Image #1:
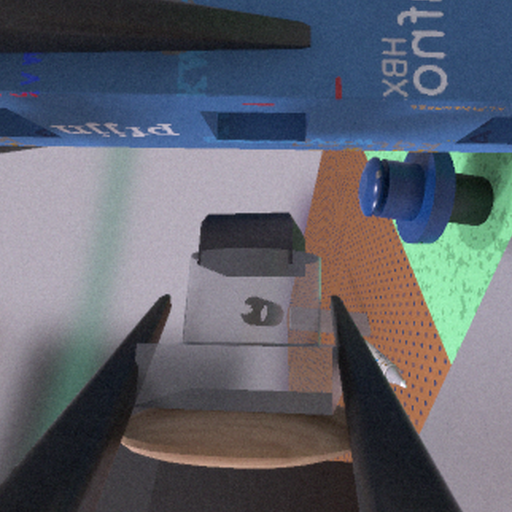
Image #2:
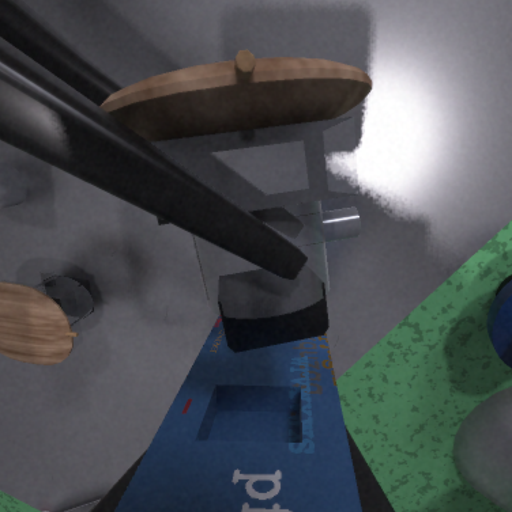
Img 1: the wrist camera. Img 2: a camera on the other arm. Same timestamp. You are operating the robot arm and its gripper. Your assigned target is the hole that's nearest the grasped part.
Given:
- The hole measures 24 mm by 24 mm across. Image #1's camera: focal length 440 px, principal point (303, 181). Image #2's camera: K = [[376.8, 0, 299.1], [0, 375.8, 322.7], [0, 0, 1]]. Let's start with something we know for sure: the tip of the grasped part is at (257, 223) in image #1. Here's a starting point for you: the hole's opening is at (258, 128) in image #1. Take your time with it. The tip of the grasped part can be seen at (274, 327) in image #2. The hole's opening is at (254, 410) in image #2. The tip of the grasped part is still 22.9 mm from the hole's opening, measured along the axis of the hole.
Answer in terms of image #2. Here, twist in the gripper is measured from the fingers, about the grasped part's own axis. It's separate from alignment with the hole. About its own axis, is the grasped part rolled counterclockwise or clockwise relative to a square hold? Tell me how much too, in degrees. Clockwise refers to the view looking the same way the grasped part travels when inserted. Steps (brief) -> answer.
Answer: Across its tip, its midline runs from (234, 335) to (314, 319)
Square in the fingers, that would run from (234, 332) to (315, 322)
So it's rolled about 10° counterclockwise
=> Counterclockwise, 10 degrees
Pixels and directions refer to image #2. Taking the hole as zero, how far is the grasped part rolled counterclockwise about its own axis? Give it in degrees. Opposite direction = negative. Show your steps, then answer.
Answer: Across its tip, its midline runs from (234, 335) to (314, 319)
Matched to the hole, that would run from (234, 332) to (315, 322)
So it's rolled about 10° counterclockwise
=> 10
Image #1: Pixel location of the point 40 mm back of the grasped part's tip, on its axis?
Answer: (249, 402)
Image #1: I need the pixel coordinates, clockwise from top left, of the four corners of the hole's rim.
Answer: (199, 111), (310, 113), (305, 141), (216, 139)
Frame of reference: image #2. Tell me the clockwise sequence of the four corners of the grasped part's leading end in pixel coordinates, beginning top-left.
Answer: (233, 321), (306, 307), (323, 335), (235, 353)
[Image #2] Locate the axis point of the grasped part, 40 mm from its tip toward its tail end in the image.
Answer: (242, 137)
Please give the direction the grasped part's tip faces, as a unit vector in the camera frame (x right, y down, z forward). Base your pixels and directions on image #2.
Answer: [0.13, 0.92, 0.38]
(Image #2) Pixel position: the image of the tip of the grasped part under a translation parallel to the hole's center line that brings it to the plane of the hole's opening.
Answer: (273, 410)
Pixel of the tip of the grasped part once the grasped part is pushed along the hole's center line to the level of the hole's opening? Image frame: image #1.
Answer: (260, 133)
